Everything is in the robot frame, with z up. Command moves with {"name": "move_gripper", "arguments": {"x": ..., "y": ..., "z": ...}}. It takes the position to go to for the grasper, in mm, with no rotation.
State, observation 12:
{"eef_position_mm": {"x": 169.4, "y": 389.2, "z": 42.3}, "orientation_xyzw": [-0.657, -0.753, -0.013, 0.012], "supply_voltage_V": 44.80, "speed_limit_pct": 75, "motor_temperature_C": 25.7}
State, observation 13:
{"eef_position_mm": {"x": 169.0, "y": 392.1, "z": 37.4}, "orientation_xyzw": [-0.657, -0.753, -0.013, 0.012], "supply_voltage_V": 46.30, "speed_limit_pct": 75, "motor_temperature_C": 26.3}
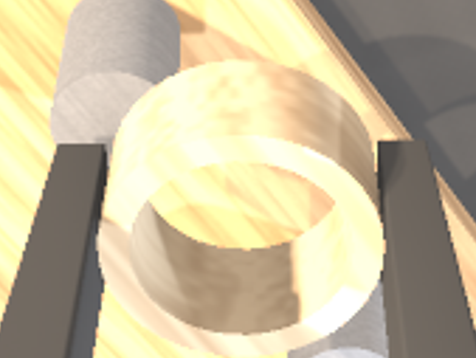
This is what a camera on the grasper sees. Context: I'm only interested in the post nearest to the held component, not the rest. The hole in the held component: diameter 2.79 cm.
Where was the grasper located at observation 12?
{"x": 169.4, "y": 389.2, "z": 42.3}

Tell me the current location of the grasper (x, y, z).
{"x": 169.0, "y": 392.1, "z": 37.4}

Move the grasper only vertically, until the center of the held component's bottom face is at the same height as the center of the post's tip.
{"name": "move_gripper", "arguments": {"x": 169.0, "y": 392.1, "z": 34.2}}

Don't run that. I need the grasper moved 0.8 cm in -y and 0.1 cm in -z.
{"name": "move_gripper", "arguments": {"x": 169.0, "y": 384.1, "z": 36.4}}
